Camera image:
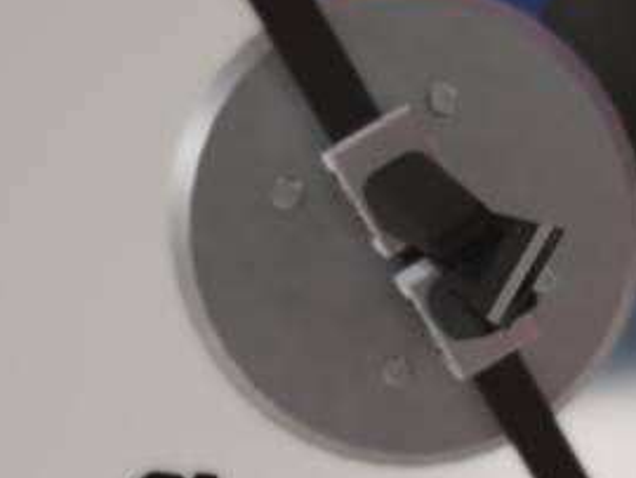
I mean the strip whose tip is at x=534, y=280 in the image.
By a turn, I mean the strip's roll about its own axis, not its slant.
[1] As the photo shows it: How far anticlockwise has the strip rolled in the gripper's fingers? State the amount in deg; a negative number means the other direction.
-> +29.0

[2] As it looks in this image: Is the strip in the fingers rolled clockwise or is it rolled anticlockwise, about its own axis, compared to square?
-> Anticlockwise
